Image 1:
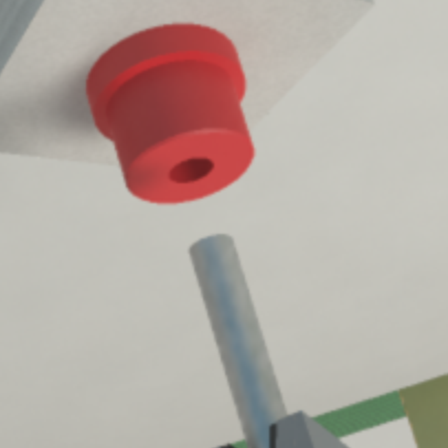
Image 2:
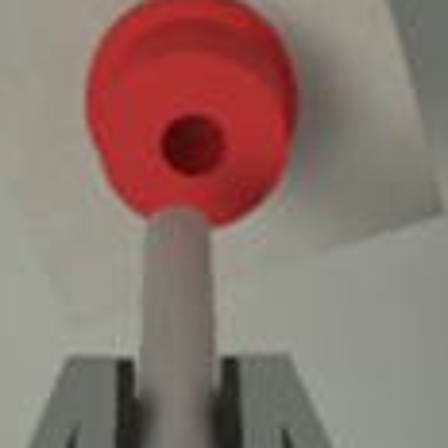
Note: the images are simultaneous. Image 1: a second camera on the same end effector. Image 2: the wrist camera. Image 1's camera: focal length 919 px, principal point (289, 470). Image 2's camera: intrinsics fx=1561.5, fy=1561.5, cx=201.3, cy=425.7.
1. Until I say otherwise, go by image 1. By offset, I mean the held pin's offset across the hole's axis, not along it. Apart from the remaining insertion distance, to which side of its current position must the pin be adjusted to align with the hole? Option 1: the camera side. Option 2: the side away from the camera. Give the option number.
2
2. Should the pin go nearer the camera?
No
